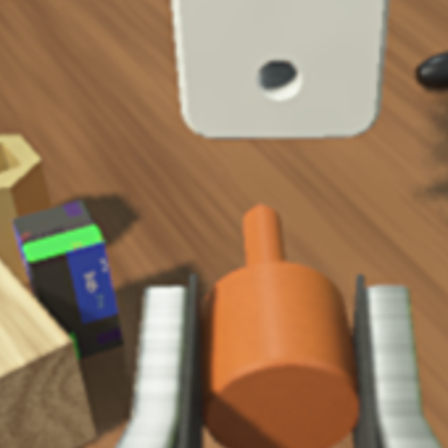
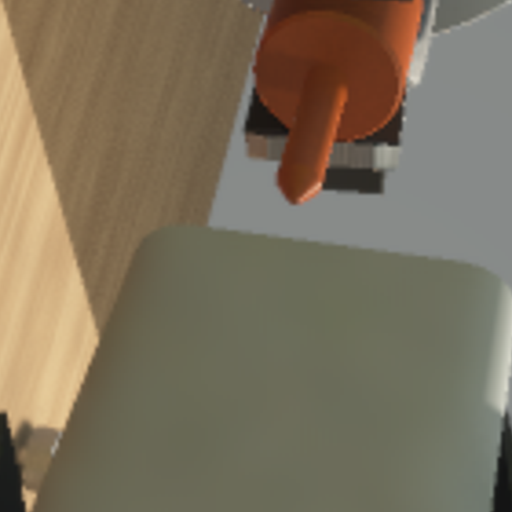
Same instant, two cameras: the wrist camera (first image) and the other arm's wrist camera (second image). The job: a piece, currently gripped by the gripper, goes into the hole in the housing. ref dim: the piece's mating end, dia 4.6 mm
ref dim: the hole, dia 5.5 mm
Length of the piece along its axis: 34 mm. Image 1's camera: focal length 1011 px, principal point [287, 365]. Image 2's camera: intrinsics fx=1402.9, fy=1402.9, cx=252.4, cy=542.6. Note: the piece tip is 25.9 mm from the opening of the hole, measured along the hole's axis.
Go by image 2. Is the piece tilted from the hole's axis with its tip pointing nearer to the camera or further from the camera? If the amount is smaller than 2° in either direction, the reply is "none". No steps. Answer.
Further
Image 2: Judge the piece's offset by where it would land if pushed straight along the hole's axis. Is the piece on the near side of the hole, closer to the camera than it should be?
No
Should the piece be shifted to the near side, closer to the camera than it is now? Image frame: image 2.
Yes
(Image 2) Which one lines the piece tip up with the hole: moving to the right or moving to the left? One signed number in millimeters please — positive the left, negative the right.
-1.4
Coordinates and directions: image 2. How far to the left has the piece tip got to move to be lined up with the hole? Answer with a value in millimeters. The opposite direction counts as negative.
-1.4
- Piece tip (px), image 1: [260, 207]
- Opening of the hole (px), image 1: [279, 79]
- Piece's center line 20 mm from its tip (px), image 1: [273, 320]
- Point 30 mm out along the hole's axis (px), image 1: [283, 215]
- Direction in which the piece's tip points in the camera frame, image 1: [-0.09, -0.73, 0.68]
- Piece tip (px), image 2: [293, 200]
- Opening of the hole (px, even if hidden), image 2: [260, 363]
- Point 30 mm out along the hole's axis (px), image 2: [321, 155]
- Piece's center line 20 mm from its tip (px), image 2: [328, 76]
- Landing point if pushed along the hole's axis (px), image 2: [237, 382]
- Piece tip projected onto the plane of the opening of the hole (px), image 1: [259, 92]
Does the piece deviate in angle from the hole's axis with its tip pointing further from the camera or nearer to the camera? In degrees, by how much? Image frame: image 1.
0°
